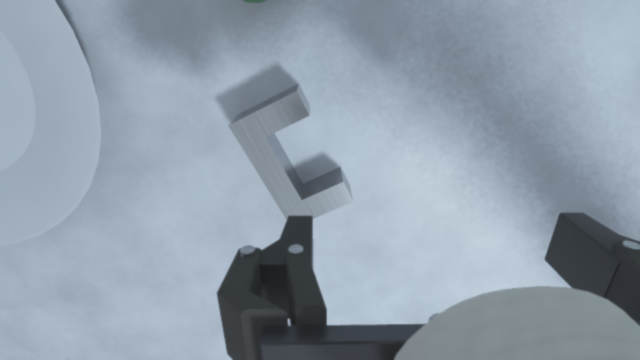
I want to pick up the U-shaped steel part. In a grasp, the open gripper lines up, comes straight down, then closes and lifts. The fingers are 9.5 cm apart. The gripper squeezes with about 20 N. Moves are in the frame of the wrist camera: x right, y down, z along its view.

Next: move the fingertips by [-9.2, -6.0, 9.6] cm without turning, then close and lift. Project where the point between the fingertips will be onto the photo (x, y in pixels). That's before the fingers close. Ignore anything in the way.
[249, 126]

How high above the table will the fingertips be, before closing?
0.7 cm

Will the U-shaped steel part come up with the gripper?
Yes
